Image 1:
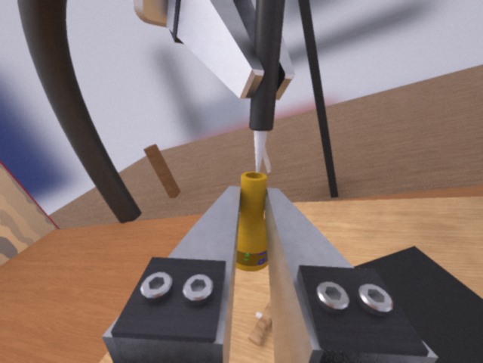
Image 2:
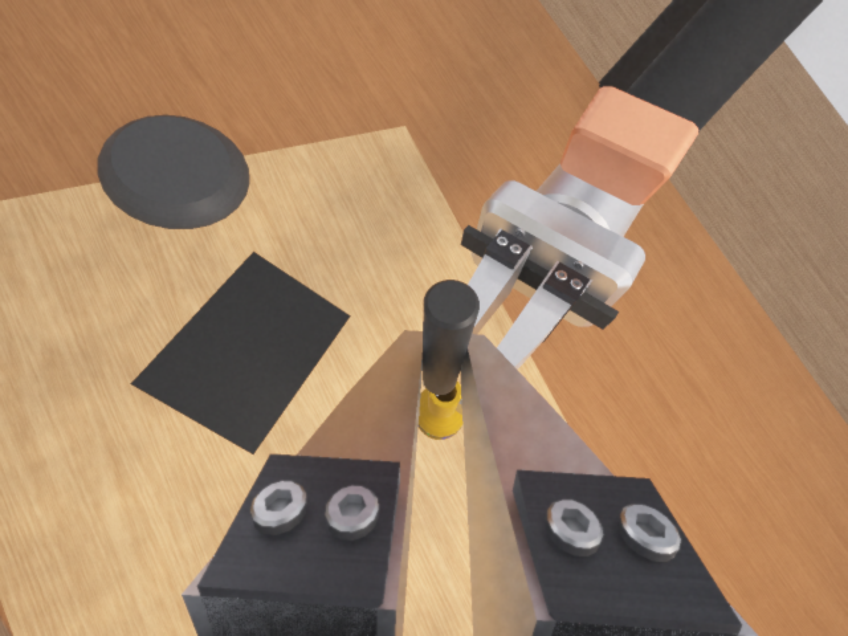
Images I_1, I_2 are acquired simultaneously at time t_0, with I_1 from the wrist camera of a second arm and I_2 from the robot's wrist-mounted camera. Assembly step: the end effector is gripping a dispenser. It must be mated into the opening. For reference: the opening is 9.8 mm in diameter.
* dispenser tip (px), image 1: (257, 172)
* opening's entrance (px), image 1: (254, 175)
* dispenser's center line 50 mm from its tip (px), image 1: (265, 72)
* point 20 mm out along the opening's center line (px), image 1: (256, 138)
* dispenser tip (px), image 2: (437, 394)
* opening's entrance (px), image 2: (445, 391)
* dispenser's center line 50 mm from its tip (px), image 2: (443, 354)
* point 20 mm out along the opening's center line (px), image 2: (448, 378)
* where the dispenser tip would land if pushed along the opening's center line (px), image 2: (437, 394)
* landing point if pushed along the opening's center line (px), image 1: (257, 173)

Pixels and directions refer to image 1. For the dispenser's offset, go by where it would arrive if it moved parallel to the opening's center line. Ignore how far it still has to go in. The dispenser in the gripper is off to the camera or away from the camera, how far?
Away from the camera, 3.4 mm.

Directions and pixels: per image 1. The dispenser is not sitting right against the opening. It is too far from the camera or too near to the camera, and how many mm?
Too far from the camera, by 3.4 mm.

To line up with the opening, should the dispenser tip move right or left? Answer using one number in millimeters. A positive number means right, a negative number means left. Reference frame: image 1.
-1.8

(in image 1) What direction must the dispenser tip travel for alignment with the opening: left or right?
left

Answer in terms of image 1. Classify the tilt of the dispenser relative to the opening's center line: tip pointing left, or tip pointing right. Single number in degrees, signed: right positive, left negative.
0

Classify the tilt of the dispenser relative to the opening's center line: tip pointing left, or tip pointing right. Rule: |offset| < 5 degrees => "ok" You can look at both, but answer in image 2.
ok
